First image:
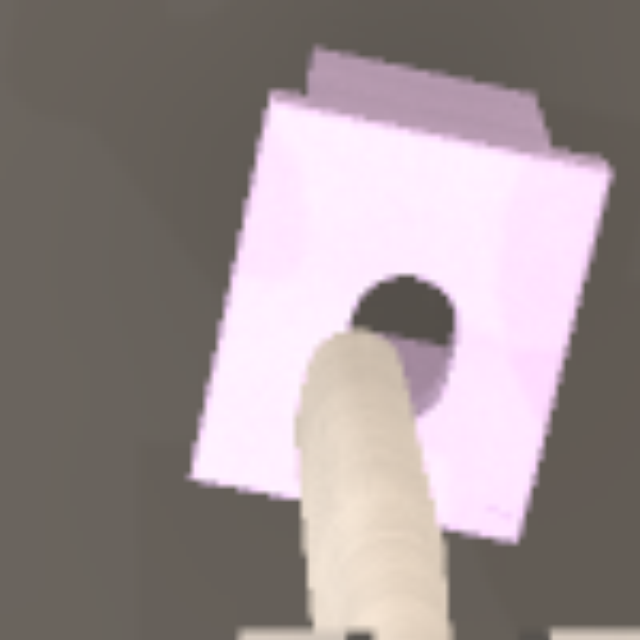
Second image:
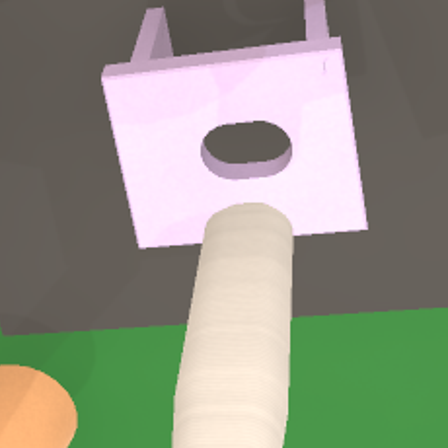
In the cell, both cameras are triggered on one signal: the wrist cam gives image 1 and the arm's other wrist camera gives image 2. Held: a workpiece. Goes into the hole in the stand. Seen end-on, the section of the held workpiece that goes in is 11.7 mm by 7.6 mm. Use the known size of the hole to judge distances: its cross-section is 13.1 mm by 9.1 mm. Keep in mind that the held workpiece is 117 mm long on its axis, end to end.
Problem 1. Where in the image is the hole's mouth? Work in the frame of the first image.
(399, 349)
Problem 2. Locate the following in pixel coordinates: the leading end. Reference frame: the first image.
(346, 383)
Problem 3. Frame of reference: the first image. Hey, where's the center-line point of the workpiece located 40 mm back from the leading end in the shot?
(379, 591)
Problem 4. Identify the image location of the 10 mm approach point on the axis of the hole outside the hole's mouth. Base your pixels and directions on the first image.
(401, 390)
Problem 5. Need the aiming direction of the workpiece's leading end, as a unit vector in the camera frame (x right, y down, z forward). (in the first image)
[-0.09, -0.28, 0.96]
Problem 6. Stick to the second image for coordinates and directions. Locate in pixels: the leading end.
(250, 217)
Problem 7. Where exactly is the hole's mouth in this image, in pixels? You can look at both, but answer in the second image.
(246, 150)
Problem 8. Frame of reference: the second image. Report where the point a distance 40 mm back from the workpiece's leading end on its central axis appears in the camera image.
(229, 416)
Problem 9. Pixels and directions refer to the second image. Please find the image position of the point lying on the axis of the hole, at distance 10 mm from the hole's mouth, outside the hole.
(243, 187)
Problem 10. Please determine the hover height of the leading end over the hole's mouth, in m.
0.0105 m
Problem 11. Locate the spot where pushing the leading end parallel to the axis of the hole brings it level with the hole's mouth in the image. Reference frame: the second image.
(252, 178)
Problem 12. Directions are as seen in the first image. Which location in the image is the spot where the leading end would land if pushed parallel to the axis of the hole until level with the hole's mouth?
(346, 341)
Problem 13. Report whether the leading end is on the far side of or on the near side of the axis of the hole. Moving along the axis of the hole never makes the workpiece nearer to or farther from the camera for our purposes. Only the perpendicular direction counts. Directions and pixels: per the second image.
far side
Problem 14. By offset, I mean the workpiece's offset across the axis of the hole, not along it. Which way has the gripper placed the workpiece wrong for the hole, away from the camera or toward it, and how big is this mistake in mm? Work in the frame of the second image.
Away from the camera, 4.4 mm.
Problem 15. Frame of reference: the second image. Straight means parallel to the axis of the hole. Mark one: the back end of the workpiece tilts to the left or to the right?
left
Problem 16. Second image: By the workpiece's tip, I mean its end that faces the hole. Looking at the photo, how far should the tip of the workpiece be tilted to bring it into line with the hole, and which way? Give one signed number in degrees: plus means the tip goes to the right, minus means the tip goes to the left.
-2°
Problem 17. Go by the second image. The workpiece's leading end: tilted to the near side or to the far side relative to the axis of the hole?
far side
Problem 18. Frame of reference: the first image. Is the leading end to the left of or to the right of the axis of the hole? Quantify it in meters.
left, 0.0044 m
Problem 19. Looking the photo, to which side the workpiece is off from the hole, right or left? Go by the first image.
Left
